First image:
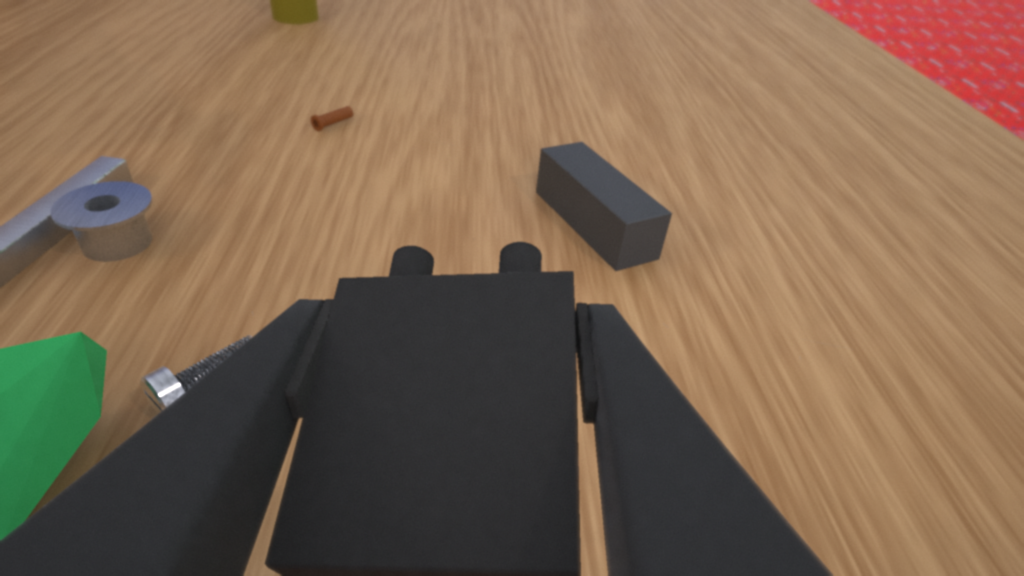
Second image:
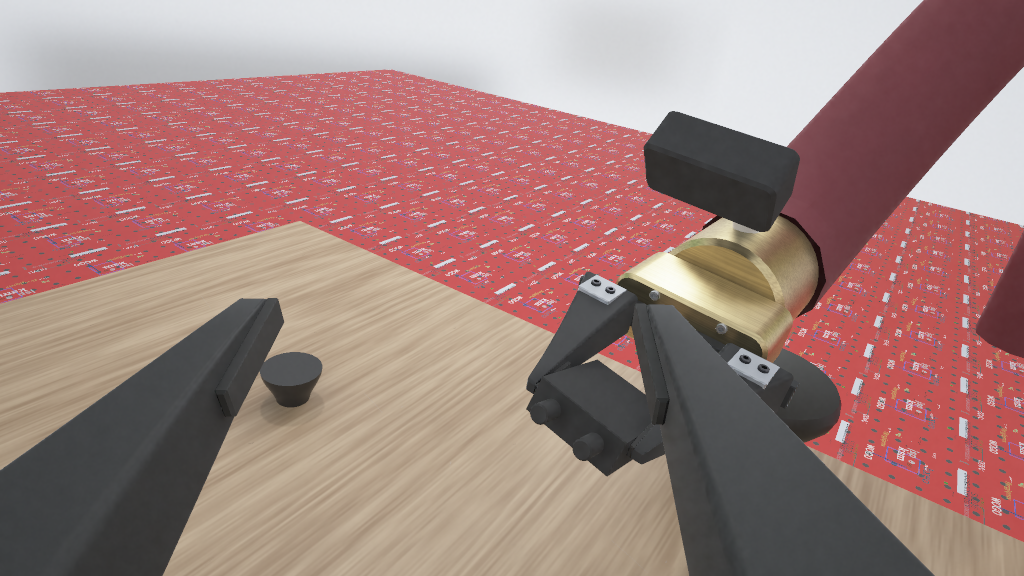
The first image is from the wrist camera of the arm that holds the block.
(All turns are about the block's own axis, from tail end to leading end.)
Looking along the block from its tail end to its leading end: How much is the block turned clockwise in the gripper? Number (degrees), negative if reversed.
-6

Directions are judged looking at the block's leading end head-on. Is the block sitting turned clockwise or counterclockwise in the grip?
Clockwise
